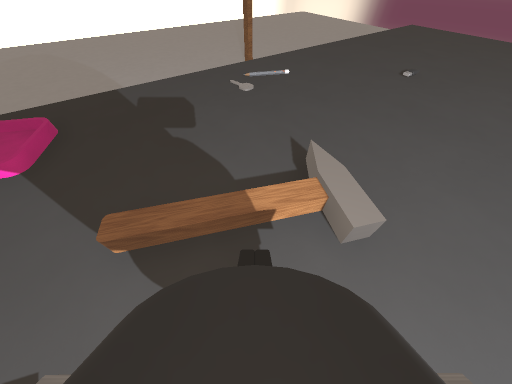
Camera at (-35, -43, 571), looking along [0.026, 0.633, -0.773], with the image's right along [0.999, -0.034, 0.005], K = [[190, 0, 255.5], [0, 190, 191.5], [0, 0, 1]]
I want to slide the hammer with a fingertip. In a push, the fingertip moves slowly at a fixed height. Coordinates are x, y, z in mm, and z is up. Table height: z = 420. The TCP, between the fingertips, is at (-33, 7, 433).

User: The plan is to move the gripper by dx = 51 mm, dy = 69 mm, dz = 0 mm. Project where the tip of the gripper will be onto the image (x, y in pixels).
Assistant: (305, 185)

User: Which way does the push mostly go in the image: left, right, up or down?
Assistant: up

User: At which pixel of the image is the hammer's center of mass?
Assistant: (324, 193)

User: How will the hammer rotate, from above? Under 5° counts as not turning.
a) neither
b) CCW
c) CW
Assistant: c

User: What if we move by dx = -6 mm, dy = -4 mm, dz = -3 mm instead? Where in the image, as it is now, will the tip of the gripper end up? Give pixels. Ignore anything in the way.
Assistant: (246, 265)

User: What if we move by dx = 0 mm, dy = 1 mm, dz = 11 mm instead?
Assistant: (254, 252)

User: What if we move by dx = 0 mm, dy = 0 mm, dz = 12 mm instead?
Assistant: (254, 252)

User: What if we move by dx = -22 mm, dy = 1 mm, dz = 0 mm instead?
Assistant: (224, 258)

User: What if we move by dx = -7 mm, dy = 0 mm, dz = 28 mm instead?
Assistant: (243, 243)

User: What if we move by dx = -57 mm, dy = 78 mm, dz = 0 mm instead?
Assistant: (194, 181)

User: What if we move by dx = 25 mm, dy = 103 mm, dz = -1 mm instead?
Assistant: (275, 163)
